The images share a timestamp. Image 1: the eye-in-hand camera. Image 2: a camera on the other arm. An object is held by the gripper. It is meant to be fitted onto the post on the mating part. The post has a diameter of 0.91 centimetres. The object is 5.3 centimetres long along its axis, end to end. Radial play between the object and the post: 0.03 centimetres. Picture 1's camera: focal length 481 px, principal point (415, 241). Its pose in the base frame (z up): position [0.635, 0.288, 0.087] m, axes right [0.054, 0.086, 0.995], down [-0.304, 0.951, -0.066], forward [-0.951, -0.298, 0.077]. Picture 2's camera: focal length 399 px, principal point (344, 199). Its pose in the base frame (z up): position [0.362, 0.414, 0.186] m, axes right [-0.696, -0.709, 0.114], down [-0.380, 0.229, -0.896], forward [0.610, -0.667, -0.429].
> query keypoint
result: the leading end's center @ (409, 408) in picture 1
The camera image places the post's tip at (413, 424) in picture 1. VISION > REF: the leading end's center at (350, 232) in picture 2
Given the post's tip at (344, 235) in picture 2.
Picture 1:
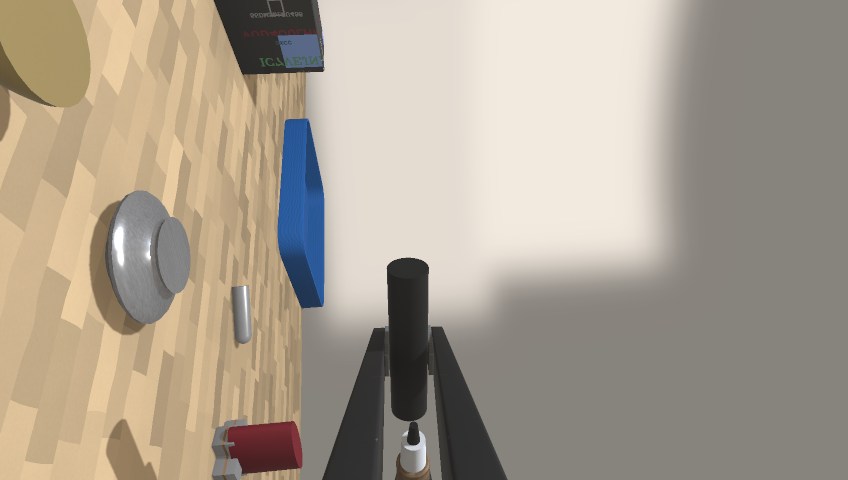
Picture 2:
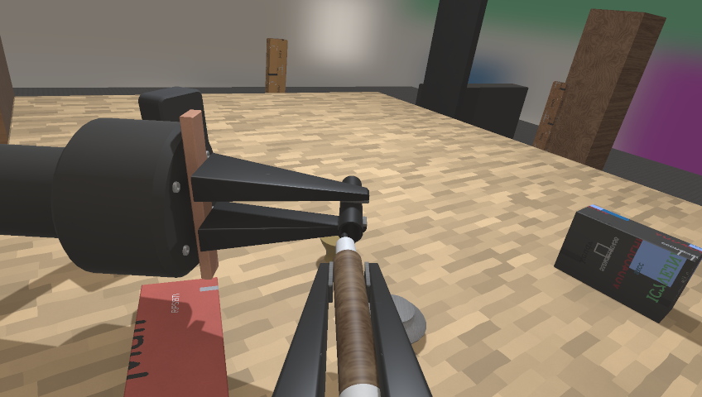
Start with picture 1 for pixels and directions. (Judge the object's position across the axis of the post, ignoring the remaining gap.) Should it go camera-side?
Yes.
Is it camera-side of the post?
No.
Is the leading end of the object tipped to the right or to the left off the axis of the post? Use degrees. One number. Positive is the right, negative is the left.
1
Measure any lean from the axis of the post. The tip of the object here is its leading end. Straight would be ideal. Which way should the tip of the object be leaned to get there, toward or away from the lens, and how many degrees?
Away from the lens, 5°
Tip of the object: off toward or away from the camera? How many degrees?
Toward, 5°
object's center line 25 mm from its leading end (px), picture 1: (408, 347)
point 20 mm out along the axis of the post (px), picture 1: (414, 382)
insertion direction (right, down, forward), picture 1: [-0.01, 0.85, 0.52]
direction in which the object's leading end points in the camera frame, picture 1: [0.00, 0.89, 0.45]
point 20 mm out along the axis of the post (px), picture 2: (342, 213)
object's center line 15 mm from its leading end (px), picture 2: (350, 217)
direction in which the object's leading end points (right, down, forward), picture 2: [-0.03, 0.45, -0.89]
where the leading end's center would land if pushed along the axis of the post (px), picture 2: (351, 238)
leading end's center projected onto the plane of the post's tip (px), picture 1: (409, 417)
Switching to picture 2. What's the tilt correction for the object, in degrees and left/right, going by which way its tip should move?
5° right
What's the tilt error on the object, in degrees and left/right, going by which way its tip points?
5° left
